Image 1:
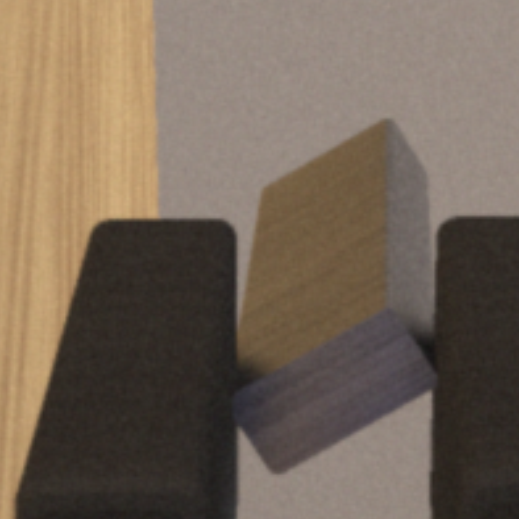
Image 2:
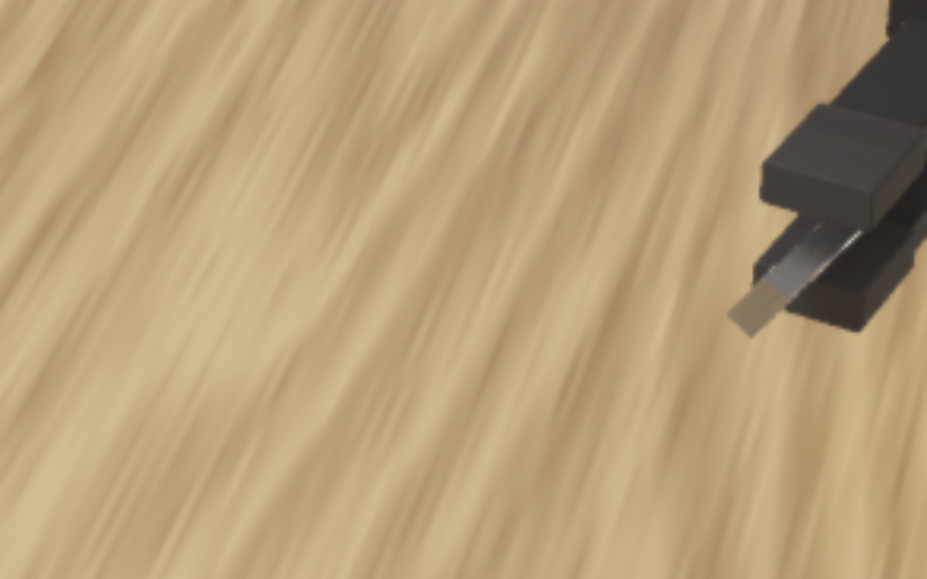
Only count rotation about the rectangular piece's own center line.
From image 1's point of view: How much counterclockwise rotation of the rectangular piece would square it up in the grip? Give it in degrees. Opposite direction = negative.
-32
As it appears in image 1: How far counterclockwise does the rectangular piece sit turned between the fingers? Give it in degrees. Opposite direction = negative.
+32
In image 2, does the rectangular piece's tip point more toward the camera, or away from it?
toward
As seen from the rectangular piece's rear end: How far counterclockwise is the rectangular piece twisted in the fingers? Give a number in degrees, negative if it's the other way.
+32
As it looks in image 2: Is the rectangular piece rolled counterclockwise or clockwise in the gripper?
clockwise
